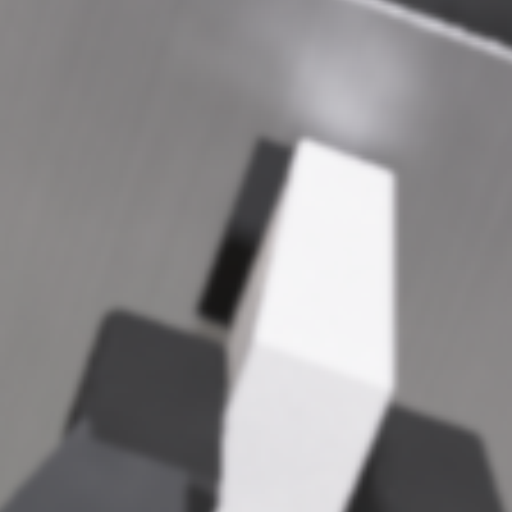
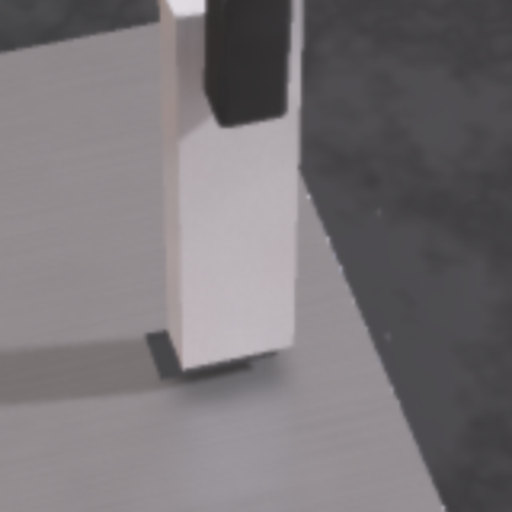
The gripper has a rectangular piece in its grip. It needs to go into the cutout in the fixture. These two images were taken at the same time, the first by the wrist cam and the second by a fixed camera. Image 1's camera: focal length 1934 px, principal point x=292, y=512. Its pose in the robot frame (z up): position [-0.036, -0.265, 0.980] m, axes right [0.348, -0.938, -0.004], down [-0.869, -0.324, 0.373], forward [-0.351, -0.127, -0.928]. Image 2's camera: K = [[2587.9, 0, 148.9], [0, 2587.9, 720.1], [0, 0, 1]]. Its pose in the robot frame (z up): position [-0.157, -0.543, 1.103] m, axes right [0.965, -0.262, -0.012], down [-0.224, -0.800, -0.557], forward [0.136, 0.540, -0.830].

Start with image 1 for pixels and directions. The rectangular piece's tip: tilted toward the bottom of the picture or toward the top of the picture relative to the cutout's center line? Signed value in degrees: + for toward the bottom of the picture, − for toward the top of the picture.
1
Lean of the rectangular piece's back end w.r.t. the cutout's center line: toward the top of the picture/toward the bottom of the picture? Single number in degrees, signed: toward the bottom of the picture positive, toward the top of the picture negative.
-1
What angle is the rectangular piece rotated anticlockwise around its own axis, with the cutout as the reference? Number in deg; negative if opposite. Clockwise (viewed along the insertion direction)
0
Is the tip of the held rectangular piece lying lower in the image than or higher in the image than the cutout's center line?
higher
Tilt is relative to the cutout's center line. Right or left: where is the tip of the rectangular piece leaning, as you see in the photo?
right
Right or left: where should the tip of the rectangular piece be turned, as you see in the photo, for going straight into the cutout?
left
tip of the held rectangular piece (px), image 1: x=313, y=245
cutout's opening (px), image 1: x=273, y=245
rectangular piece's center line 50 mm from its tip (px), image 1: x=286, y=410
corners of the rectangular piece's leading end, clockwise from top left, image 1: x=302, y=140, x=390, y=174, x=323, y=346, x=237, y=314
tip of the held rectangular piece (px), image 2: x=230, y=337
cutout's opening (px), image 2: x=210, y=344
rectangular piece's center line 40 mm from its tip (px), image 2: x=230, y=138
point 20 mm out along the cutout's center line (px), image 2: x=211, y=254
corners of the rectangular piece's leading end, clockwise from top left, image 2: x=167, y=330, x=276, y=307, x=293, y=345, x=182, y=369
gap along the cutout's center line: 0.004 m
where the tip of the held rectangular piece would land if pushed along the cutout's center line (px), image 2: x=229, y=356
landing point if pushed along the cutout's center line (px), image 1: x=312, y=234
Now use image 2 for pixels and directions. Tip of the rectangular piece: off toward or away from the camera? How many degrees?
Toward, 3°
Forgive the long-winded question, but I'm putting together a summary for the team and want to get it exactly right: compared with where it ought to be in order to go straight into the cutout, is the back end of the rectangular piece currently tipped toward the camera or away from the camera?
Away
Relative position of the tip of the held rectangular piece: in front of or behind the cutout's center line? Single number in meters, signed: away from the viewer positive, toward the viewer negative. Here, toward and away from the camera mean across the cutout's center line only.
-0.002
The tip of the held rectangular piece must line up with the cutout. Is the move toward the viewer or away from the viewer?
away
